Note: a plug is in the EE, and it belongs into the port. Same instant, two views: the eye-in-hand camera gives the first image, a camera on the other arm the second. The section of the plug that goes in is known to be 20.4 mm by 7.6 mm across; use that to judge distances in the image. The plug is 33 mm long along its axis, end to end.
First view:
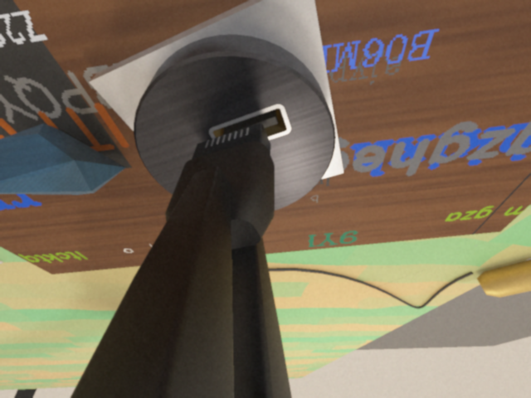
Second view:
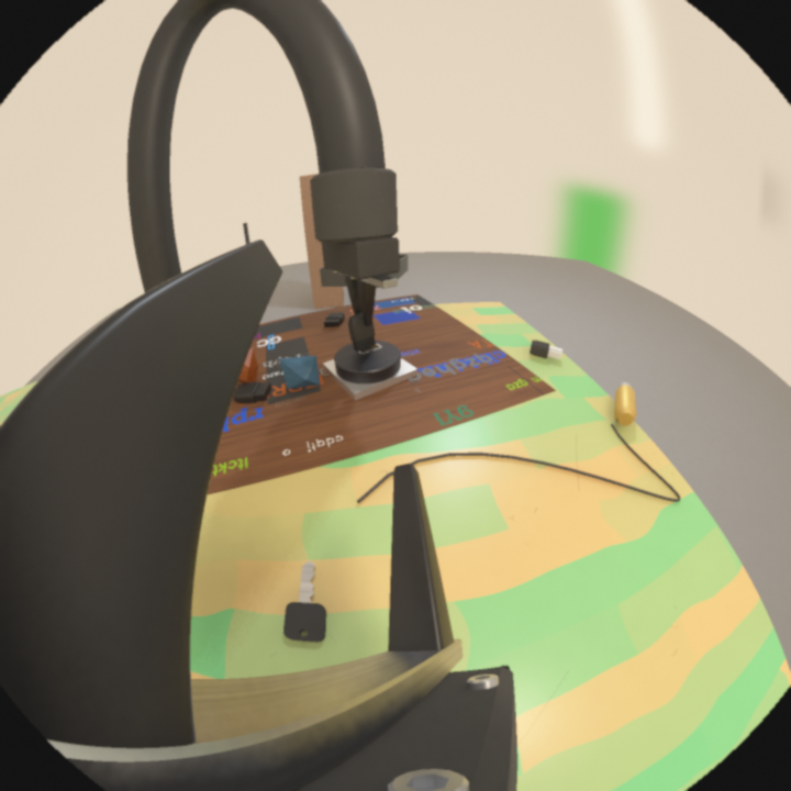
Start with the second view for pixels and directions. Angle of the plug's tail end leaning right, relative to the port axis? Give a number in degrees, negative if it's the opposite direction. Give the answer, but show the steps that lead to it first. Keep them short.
Leading end at [364, 347]
30 mm back along its center line: [359, 317]
If it were straight, that would be at [362, 317]
The difference has a component of 2.5 px left
At about 1.11 px/mm, that's 2.5 / 1.11 = 2.3 mm
Its tail end leans asin(2.3 / 30) = 4° that way, so its leading end points right
So: -4
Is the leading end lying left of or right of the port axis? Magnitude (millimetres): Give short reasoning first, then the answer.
Leading end at [364, 347], port at [369, 348]
Gap along the axis ≈ 3.3 mm
Pushed straight in, it lands at [365, 350]
Its miss has a component of 4.7 px left
Scale that way ≈ 1.05 px/mm
Offset = 4.7 / 1.05 = 4.5 mm
So: Left, 4.5 mm
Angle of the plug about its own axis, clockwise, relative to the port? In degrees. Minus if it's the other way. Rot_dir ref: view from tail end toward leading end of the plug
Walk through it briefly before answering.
Across its leading end, its midline runs from [355, 351] to [374, 343]
Matched to the port, that would run from [355, 351] to [374, 343]
So it's rolled about 0°
So: 0
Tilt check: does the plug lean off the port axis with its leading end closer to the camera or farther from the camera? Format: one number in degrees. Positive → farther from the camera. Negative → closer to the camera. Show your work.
If it were straight, the plug would be seen about 63° from end-on
It's seen about 66° from end-on
Its tail end leans 66 - 63 = 3° farther from the camera, so its leading end points closer to the camera
So: -3
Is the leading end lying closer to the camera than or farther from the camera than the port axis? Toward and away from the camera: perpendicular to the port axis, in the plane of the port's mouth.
Closer
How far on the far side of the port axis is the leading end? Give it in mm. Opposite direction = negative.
-2.8
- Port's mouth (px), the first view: [250, 130]
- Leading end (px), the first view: [233, 144]
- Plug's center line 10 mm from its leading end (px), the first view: [229, 166]
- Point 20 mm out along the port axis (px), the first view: [250, 179]
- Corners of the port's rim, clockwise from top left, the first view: [211, 131], [279, 107], [287, 130], [224, 151]
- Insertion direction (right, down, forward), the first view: [-0.04, -0.76, 0.65]
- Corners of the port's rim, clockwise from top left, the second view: [358, 350], [376, 344], [380, 347], [362, 353]
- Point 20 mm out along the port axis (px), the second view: [368, 329]
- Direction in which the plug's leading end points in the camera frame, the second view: [0.11, 0.82, 0.56]
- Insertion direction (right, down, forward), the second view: [0.03, 0.81, 0.59]
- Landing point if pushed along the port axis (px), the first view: [234, 137]
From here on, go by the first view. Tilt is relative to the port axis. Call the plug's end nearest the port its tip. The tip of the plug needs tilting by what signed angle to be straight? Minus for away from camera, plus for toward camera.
+2°
